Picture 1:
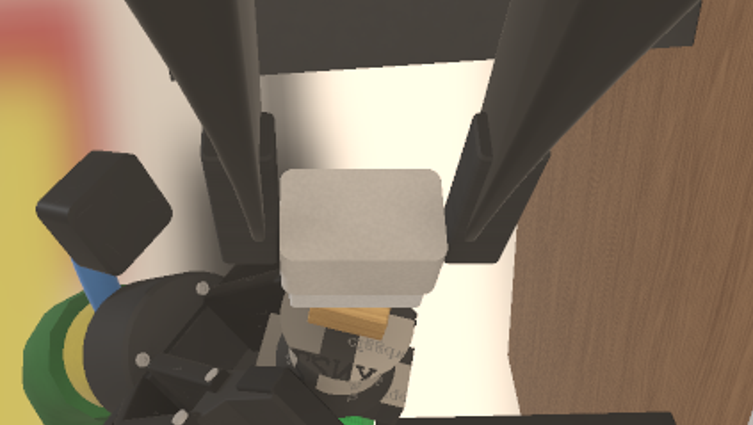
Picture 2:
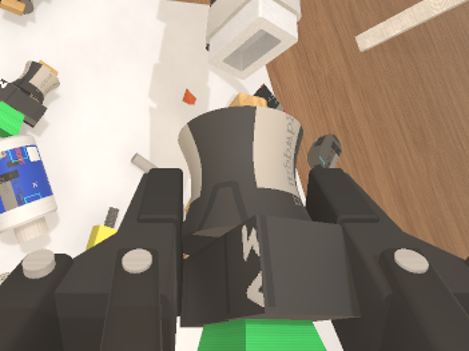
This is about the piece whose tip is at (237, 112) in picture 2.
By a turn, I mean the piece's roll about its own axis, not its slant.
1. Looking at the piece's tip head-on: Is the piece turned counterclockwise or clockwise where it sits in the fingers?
counterclockwise

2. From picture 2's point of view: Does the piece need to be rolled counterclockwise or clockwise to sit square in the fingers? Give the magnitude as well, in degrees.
counterclockwise, 20.2°

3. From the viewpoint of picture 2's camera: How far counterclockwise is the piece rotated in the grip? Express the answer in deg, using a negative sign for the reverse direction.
-20.2

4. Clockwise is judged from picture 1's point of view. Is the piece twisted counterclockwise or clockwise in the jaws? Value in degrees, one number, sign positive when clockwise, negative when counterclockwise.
-20.2
